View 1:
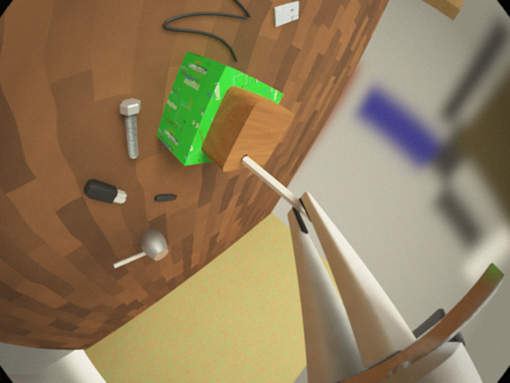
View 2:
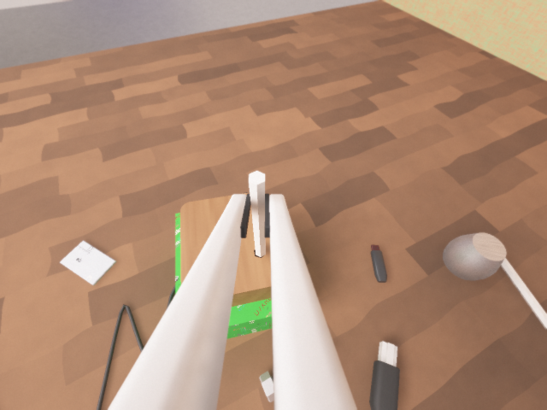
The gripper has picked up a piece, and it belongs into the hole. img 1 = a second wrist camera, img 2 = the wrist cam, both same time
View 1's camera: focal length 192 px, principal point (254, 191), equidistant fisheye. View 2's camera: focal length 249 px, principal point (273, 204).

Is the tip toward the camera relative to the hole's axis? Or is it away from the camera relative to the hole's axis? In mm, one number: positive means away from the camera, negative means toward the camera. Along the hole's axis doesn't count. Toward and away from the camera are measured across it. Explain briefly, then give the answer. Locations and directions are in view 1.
View 1: tip at (244, 159), hole at (244, 158)
View 2: tip at (260, 251), hole at (259, 252)
Let g be the gap along the axis, d the offset away from view 1's camera, and s the offset downward in view 1
s ≈ 0.7 mm
In view 1 it looks 1.0 mm out along the axis: 0.9 g + 0.43 d = 1.0
In view 2 it looks 0.1 mm out along the axis: 0.4 g + 0.87 d - 0.27 s = 0.1
Solving: g = 1.2 mm, d = -0.2 mm
Answer: -0.2
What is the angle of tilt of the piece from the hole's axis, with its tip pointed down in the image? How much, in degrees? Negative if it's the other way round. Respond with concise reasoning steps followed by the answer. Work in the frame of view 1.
Tip at (244, 159)
50 mm back along its center line: (289, 197)
If it were straight, that would be at (289, 197)
The difference has a component of 0.1 px up in the image
At about 1.29 px/mm, that's 0.1 / 1.29 = 0.1 mm
Its tail end leans asin(0.1 / 50) = 0° that way
Answer: 0
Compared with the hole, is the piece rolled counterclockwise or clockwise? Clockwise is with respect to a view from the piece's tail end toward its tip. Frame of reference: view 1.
Clockwise
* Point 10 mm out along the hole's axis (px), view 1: (252, 165)
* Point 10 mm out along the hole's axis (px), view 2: (259, 245)
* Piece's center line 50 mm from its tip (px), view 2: (258, 210)
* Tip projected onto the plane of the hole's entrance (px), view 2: (260, 252)
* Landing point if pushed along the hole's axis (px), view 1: (243, 158)
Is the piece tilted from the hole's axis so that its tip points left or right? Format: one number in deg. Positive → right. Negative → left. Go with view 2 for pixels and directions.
0
